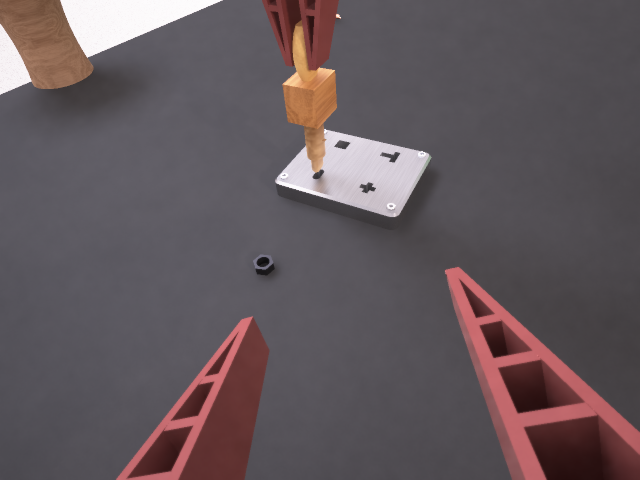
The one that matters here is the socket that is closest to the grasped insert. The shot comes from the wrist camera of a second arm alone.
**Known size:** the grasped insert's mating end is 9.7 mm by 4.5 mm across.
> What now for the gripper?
It's lined up and straight, so guide it straight in.

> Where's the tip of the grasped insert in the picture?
(317, 168)

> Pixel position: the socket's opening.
(318, 174)

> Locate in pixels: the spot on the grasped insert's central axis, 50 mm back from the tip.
(310, 89)

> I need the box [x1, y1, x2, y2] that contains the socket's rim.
[312, 169, 324, 179]

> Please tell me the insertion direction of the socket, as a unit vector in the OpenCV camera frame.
[0.07, 0.68, 0.73]

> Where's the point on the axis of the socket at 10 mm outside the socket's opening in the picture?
(317, 160)

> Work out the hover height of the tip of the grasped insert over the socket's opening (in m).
0.0043 m

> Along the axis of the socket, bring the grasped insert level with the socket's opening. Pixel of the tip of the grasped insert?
(318, 174)

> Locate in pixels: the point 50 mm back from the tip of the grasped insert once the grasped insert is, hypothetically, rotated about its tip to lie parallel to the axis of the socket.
(310, 89)

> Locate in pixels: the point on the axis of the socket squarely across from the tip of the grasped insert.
(317, 168)

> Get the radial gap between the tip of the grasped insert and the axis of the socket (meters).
0.0000 m
